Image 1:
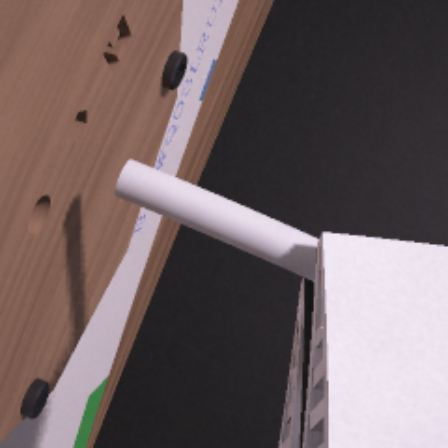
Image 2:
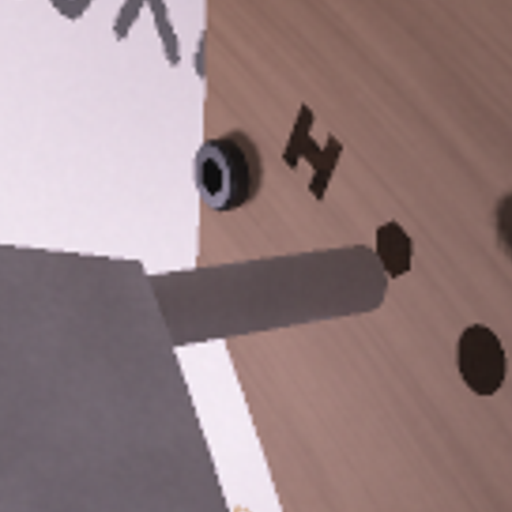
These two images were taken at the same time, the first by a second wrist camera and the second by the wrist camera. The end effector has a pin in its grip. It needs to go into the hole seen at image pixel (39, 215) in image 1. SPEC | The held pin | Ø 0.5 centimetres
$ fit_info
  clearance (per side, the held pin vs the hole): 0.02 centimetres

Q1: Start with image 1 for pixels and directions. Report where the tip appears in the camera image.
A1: (123, 177)
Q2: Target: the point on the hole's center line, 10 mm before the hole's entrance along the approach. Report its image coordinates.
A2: (112, 244)
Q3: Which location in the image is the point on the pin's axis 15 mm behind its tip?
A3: (236, 224)
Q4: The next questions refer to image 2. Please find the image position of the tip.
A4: (363, 278)
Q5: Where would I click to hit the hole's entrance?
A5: (480, 360)
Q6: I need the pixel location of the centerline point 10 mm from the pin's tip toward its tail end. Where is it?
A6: (268, 294)
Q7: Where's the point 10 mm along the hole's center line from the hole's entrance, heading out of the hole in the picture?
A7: (390, 386)
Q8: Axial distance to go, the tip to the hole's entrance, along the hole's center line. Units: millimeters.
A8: 7.4 mm
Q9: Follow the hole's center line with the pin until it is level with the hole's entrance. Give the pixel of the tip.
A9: (430, 263)
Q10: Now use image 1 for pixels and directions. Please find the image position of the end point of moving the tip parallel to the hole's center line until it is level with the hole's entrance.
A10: (70, 158)
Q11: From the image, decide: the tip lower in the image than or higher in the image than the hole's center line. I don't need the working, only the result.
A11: higher
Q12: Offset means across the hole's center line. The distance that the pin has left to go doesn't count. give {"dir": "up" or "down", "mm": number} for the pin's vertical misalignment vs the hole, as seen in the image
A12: {"dir": "up", "mm": 8.0}
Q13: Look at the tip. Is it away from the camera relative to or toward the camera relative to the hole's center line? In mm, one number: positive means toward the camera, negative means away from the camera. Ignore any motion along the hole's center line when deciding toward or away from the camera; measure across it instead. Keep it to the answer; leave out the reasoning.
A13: -3.0
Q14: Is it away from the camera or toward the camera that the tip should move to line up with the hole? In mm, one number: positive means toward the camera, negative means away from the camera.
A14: 3.0
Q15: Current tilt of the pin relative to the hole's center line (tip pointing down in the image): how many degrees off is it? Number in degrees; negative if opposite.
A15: -2
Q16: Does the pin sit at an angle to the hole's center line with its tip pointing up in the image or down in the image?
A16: up
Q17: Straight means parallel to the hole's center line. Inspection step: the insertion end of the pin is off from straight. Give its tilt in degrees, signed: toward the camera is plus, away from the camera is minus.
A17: 5°
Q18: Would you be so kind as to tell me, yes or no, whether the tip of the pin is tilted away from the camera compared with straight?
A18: No
